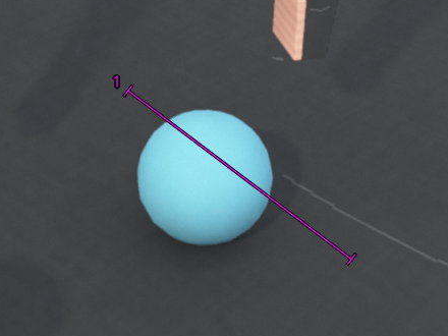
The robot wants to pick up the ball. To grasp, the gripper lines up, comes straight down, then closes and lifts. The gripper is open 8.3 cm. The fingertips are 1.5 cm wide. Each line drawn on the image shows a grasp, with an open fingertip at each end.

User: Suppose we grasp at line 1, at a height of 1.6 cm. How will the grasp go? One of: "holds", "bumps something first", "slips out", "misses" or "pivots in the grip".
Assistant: holds
